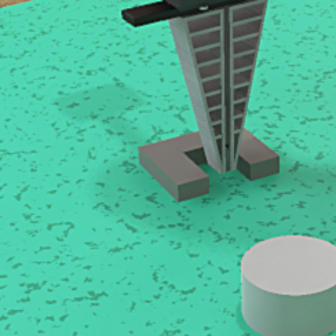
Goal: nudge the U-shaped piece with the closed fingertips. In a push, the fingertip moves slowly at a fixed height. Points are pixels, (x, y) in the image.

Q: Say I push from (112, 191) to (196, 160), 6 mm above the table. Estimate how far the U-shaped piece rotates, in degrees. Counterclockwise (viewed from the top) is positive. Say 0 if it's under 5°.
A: 0
